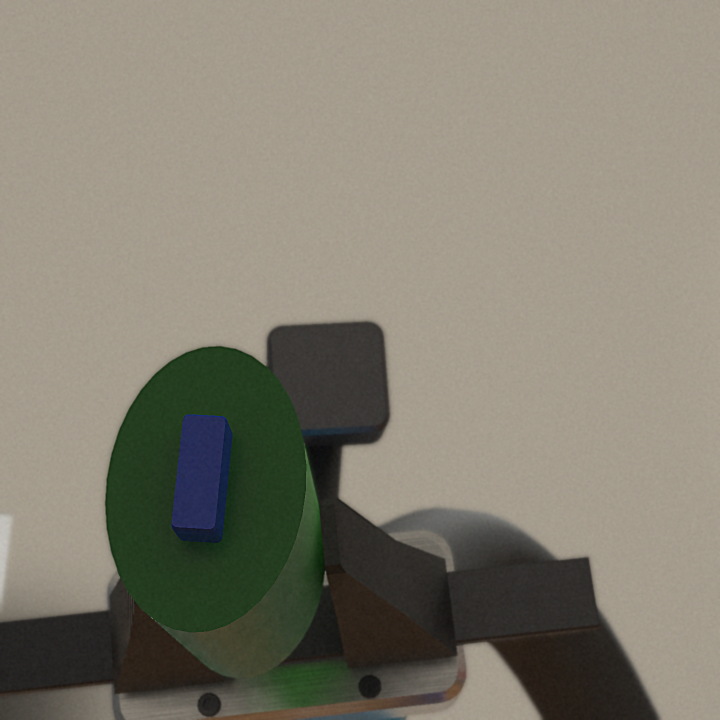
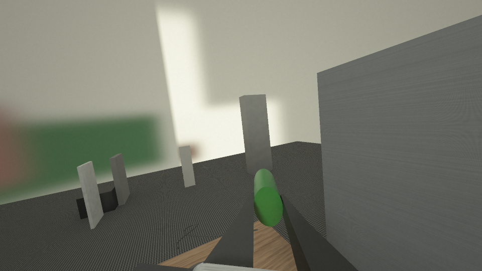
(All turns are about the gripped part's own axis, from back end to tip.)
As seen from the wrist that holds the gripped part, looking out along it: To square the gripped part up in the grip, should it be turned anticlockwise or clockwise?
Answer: Clockwise
